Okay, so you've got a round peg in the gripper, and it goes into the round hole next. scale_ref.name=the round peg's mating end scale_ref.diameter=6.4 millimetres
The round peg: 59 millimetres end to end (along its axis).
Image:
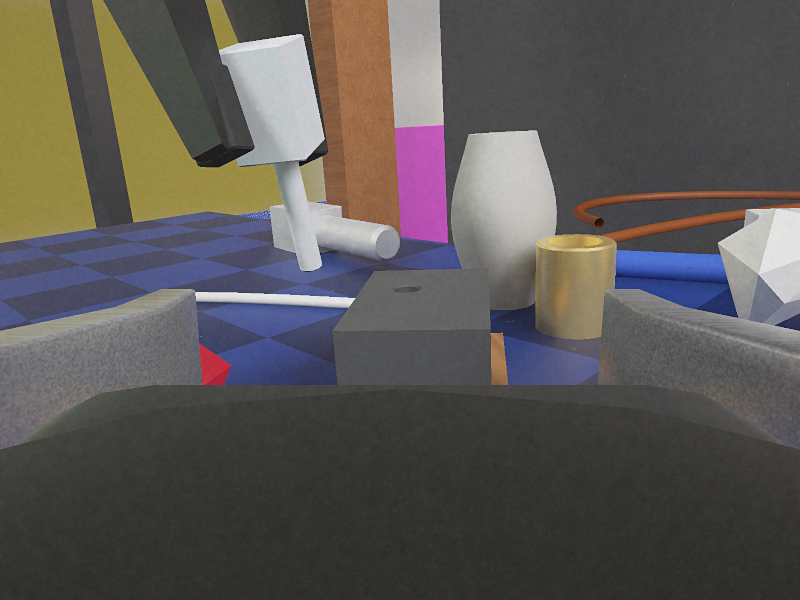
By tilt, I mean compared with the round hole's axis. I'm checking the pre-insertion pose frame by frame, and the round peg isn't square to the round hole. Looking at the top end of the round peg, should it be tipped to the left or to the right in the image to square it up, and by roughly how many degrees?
To the right, about 6°
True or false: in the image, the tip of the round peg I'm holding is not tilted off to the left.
True
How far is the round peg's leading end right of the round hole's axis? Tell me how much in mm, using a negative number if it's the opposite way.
-25.8
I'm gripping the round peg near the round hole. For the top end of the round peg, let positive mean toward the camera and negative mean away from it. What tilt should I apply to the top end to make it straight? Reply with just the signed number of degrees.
-12
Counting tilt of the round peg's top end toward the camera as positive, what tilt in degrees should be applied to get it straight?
-12°
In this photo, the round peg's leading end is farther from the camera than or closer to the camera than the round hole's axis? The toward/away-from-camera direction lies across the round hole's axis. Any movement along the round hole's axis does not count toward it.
Farther
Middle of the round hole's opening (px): x=407, y=288
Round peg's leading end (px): x=311, y=267
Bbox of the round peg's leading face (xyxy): [301, 262, 320, 271]
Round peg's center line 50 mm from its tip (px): x=266, y=85
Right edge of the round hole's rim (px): x=420, y=287
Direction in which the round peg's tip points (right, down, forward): [0.14, 0.86, 0.49]
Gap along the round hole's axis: 4.5 mm
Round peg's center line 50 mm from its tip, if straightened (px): x=292, y=80
